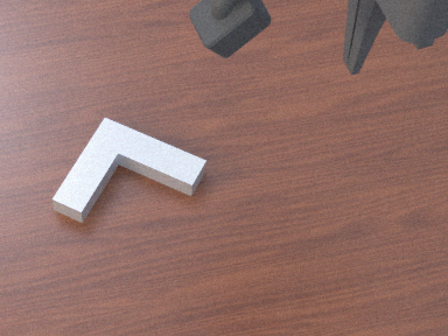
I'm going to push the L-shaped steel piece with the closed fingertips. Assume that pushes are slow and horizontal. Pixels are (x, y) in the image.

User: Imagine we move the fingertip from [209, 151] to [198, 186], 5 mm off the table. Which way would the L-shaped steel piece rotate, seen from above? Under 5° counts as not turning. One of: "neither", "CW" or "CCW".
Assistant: CW
